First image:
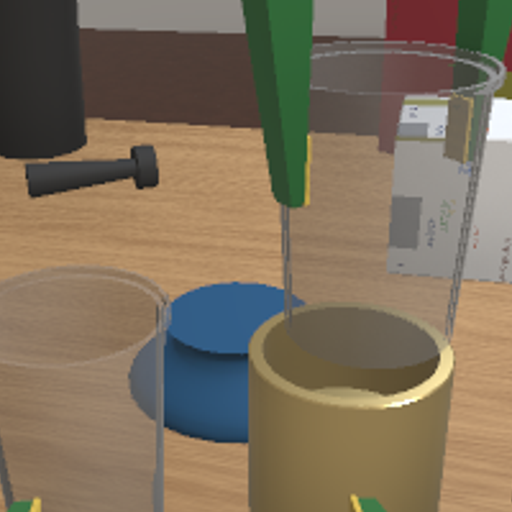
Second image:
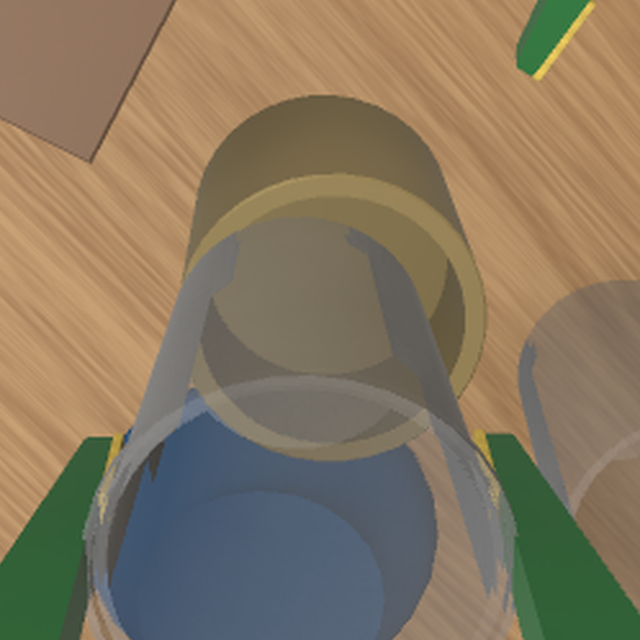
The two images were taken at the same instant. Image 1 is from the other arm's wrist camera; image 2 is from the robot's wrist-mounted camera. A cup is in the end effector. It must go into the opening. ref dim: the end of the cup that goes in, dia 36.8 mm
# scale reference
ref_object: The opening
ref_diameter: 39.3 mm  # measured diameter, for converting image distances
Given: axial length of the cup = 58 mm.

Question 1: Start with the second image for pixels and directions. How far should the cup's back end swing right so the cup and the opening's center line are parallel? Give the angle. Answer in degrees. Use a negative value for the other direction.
0.6
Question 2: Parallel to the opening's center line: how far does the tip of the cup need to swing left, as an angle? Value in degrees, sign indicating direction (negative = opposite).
0.6
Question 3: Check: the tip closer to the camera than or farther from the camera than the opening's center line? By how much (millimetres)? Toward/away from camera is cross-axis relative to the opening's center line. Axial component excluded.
0.0 mm
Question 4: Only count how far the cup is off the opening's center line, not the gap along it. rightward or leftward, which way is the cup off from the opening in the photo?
leftward
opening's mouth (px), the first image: (350, 348)
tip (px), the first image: (367, 325)
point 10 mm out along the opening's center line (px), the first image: (352, 309)
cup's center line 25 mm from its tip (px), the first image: (374, 222)
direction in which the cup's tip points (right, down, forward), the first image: [0.03, 0.90, 0.44]
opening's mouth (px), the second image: (332, 322)
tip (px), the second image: (298, 336)
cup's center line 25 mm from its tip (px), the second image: (299, 420)
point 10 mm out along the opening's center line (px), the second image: (334, 352)
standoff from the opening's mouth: 4.2 mm
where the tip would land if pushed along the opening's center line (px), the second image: (297, 325)
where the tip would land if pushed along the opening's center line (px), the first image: (366, 341)
